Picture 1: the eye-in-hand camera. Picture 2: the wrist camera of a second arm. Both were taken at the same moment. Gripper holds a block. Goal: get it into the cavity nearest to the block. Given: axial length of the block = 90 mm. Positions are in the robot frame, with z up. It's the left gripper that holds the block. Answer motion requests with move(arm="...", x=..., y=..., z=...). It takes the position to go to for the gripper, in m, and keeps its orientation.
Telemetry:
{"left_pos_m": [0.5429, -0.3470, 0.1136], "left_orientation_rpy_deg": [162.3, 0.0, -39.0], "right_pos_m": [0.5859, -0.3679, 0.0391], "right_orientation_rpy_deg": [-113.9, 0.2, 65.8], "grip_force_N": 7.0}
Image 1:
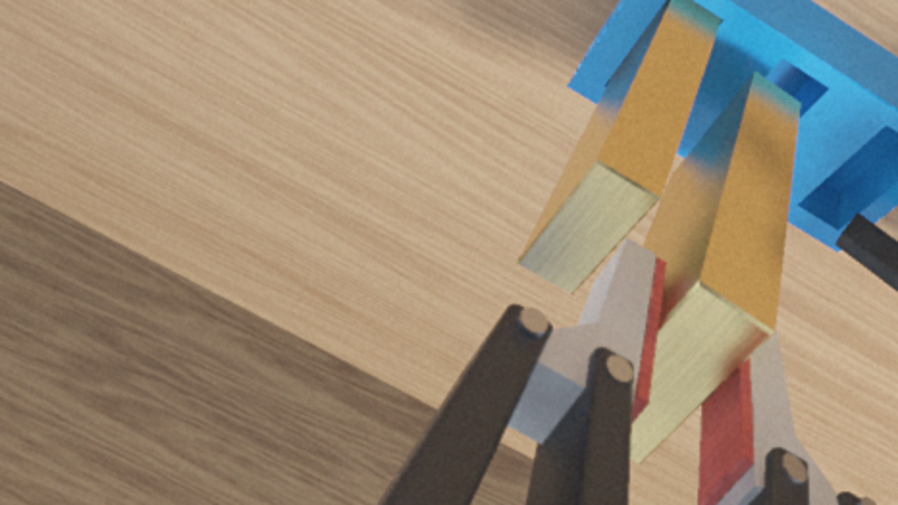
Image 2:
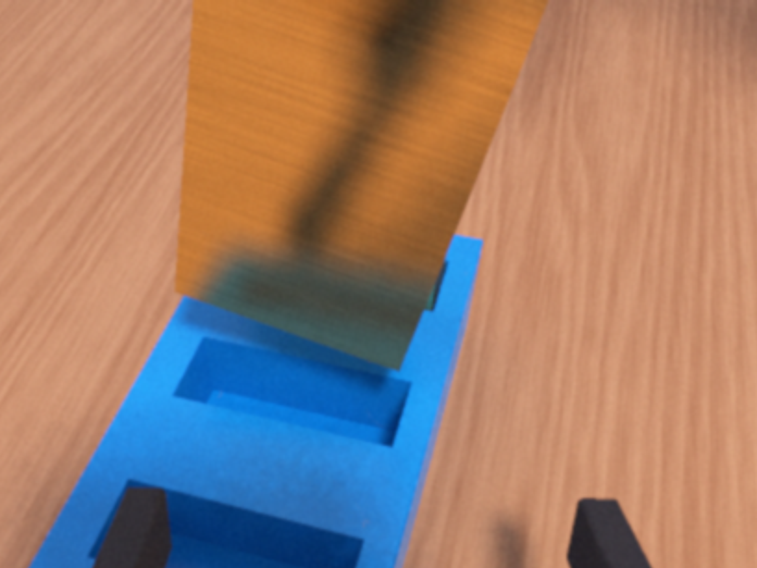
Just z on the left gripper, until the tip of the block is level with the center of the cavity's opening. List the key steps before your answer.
Now at [0.5429, -0.3470, 0.1136]
Move by [0.0000, 0.0000, -0.0153]
x: 0.5429 + 0.0000 = 0.5429
y: -0.3470 + 0.0000 = -0.3470
z: 0.1136 - 0.0153 = 0.0983
So: move(arm="left", x=0.5429, y=-0.3470, z=0.0983)
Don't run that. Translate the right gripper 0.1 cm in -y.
move(arm="right", x=0.5859, y=-0.3689, z=0.0391)
